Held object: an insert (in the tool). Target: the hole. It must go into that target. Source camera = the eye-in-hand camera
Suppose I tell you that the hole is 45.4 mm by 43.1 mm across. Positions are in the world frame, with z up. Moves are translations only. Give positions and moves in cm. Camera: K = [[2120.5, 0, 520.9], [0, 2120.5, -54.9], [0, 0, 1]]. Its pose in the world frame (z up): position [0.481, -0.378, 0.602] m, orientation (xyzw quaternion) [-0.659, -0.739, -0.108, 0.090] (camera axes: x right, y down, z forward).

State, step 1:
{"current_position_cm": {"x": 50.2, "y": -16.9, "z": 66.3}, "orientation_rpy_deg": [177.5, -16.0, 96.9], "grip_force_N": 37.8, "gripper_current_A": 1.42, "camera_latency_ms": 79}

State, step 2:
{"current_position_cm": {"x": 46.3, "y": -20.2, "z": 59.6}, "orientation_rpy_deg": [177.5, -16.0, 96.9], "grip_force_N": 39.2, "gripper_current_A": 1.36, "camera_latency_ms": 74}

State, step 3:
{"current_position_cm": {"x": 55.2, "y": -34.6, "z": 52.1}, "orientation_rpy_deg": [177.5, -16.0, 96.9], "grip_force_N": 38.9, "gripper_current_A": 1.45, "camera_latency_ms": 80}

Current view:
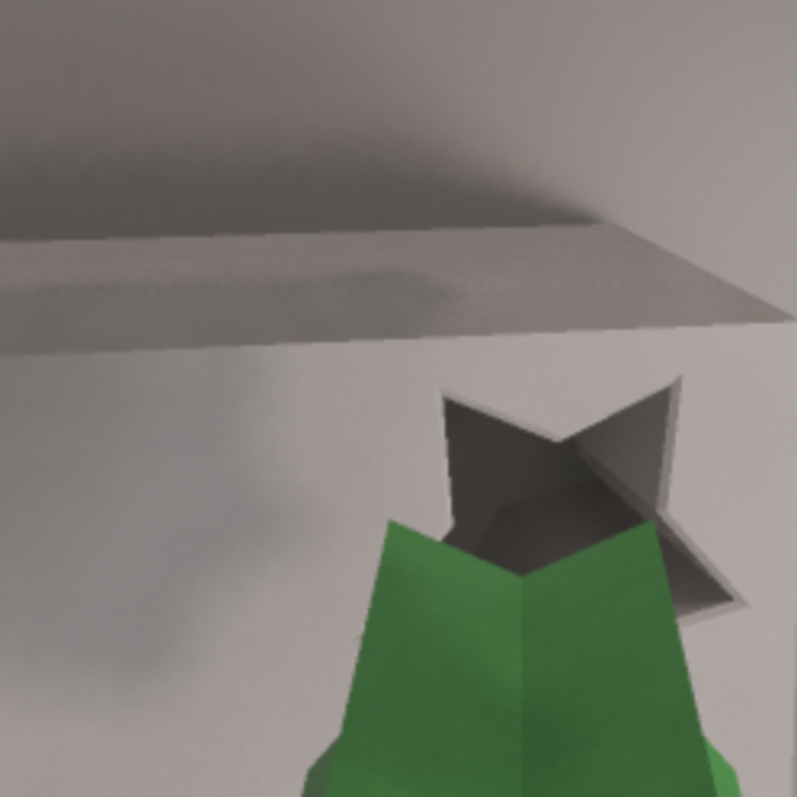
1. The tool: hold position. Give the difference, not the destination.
{"x": 0.0, "y": 0.0, "z": 0.0}

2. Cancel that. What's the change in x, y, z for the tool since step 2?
{"x": 8.9, "y": -14.4, "z": -7.5}
